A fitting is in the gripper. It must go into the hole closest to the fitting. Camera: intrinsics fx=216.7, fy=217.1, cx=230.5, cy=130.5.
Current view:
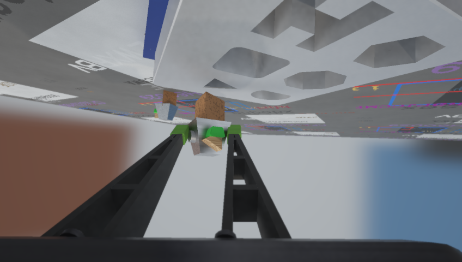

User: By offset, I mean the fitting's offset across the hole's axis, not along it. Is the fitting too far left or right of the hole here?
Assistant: left
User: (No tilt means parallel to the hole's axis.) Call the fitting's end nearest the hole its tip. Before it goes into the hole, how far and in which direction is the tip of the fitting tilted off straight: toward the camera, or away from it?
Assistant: 9° away from the camera
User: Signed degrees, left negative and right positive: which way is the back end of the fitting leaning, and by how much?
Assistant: +3°
